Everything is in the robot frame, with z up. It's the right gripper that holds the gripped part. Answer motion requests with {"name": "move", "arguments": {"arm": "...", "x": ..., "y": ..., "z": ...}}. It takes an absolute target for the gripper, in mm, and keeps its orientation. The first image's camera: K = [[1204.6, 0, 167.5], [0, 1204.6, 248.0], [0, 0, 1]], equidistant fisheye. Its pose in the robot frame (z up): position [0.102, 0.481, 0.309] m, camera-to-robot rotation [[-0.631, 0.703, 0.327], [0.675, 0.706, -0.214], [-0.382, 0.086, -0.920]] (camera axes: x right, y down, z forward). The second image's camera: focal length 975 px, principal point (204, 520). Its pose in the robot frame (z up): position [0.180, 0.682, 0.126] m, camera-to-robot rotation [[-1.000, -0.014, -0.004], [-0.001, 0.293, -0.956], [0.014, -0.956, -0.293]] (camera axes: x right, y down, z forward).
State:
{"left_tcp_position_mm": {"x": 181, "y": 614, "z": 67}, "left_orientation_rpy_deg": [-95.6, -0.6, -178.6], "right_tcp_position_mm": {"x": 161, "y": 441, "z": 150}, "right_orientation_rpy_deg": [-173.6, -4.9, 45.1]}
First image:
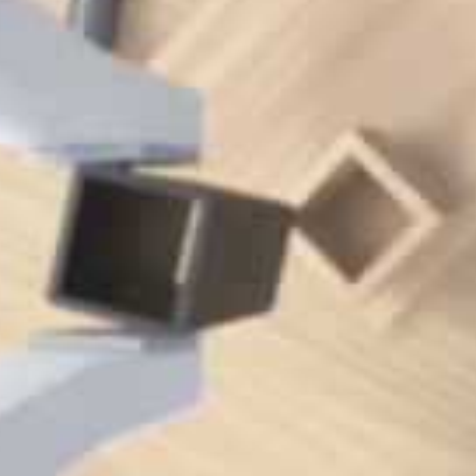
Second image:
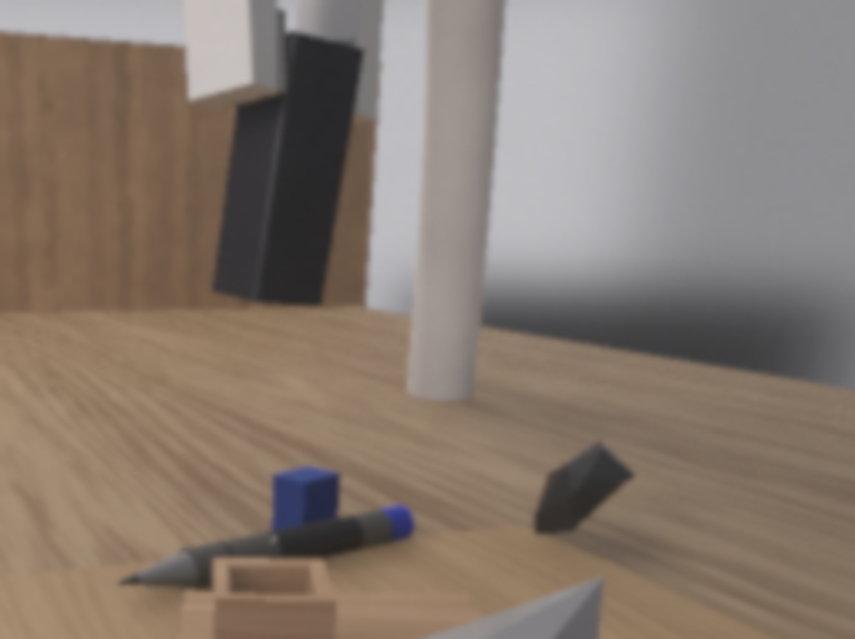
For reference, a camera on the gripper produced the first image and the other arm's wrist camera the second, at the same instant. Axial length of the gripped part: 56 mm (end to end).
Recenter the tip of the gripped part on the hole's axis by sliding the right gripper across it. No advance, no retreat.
{"name": "move", "arguments": {"arm": "right", "x": 157, "y": 444, "z": 150}}
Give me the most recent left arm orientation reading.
[-95.6, -0.6, -178.6]
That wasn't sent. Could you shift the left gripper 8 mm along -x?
{"name": "move", "arguments": {"arm": "left", "x": 173, "y": 614, "z": 67}}
